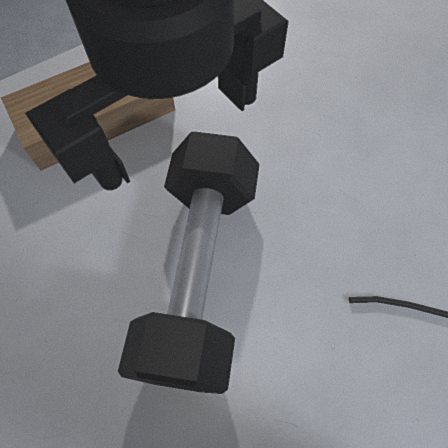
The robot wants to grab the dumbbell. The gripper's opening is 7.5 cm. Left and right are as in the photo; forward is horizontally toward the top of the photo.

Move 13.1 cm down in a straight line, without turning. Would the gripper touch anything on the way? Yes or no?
Yes
